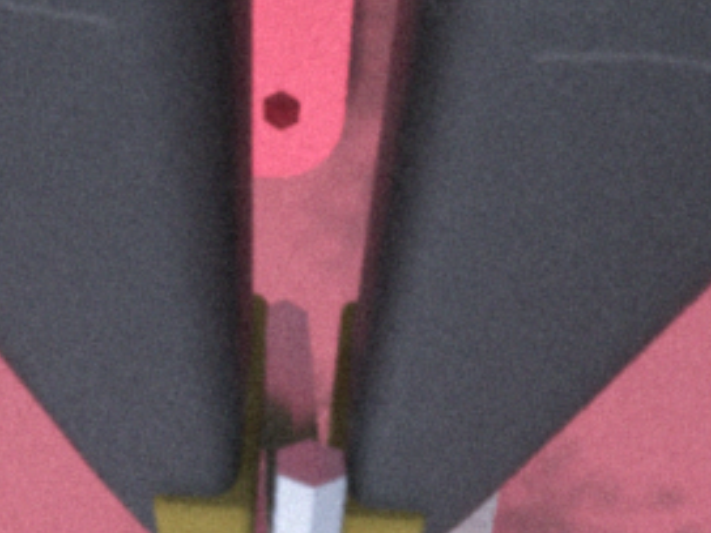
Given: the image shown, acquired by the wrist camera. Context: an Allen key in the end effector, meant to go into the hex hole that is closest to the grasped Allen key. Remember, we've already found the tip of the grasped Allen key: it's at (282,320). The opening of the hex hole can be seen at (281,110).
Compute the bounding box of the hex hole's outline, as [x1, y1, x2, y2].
[262, 90, 300, 130]
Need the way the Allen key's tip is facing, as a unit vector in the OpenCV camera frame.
[-0.07, -0.69, 0.72]
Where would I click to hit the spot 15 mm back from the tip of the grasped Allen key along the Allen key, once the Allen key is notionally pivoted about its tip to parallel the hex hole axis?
(274,414)
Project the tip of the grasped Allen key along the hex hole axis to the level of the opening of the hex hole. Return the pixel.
(302,85)
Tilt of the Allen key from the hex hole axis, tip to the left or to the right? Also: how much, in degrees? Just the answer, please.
5° left
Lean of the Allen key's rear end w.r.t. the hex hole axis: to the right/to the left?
right
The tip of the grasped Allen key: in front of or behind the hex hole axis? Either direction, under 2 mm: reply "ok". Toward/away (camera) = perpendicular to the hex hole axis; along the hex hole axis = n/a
in front
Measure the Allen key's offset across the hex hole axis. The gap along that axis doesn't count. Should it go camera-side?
No.
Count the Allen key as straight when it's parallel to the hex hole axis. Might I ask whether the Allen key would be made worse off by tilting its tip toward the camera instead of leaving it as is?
Yes
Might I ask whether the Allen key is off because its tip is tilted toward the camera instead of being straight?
Yes
